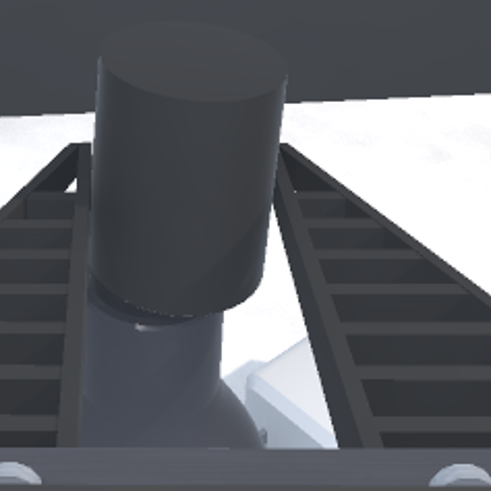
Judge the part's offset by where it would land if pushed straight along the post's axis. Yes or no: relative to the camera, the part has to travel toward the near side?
Yes
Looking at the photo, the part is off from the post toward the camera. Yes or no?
No
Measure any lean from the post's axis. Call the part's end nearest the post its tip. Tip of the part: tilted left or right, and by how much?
Left by 3°
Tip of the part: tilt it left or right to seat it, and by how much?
Right by 3°
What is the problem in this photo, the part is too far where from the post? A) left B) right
B
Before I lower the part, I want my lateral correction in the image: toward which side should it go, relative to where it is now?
The left.
